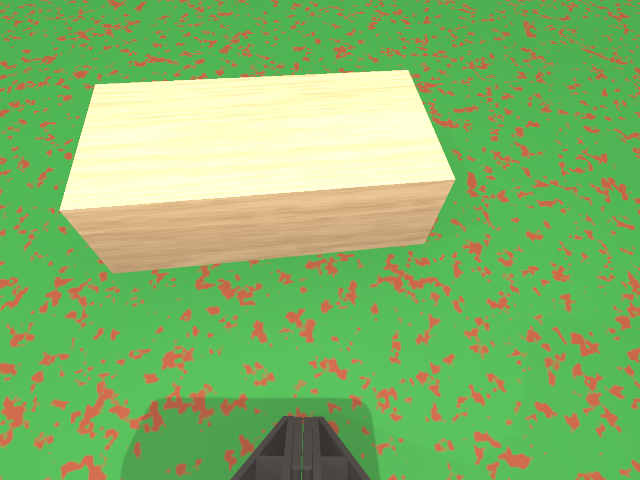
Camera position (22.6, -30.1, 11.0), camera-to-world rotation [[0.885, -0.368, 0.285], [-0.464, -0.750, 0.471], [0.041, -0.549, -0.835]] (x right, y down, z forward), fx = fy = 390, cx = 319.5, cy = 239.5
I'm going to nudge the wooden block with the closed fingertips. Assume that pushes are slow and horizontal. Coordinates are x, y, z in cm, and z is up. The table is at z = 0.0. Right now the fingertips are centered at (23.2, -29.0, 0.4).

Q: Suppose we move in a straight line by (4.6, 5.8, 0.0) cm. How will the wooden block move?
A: It slides, and turns counterclockwise by about 20° (seen from above).

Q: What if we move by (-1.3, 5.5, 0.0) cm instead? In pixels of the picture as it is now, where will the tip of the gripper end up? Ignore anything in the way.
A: (182, 275)

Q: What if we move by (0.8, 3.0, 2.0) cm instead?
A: (279, 286)

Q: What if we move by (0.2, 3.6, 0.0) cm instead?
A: (254, 307)

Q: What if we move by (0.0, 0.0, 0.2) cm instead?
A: (302, 434)
